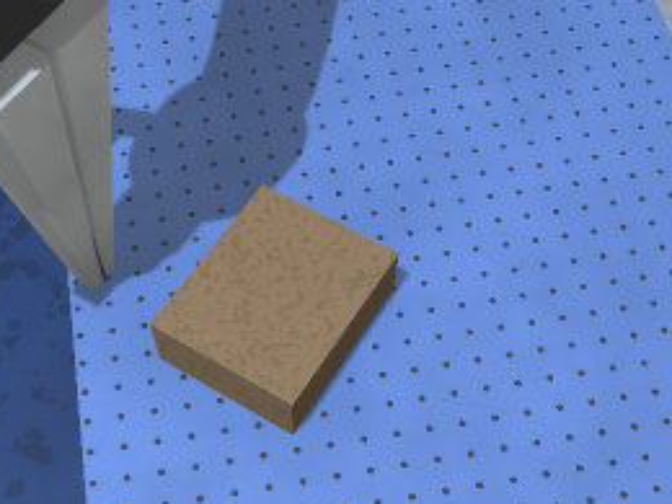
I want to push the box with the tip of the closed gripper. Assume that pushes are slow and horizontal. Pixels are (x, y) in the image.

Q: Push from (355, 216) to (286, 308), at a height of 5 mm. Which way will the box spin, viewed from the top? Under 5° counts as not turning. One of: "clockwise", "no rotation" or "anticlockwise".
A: no rotation
